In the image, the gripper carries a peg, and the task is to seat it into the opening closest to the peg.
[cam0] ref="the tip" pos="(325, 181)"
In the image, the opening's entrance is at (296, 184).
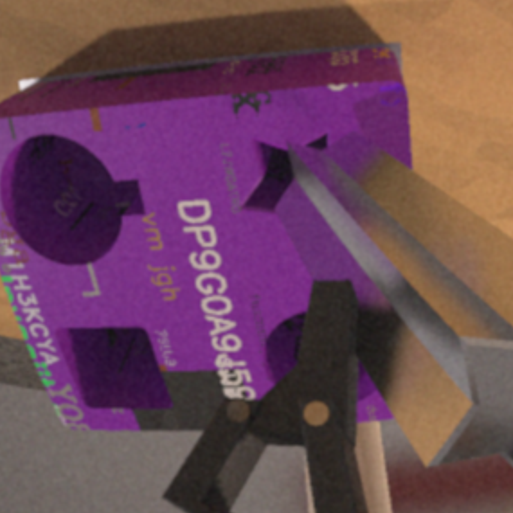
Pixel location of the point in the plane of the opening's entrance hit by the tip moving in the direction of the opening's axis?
(326, 167)

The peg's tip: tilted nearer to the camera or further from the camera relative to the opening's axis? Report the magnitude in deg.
9.6 degrees further

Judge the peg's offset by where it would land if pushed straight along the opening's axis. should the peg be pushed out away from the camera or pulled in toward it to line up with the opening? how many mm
pushed out away from the camera, 8.7 mm

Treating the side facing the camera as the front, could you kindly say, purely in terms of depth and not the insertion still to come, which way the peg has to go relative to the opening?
Toward the back

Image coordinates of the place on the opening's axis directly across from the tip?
(293, 198)

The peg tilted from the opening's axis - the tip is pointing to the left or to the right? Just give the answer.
left

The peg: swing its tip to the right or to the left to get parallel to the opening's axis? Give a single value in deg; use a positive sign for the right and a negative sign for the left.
+14.4

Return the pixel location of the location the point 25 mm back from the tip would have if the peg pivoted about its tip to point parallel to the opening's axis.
(322, 211)

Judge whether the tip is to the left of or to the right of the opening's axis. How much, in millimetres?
10.1 mm right

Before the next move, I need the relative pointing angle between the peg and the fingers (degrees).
43.0
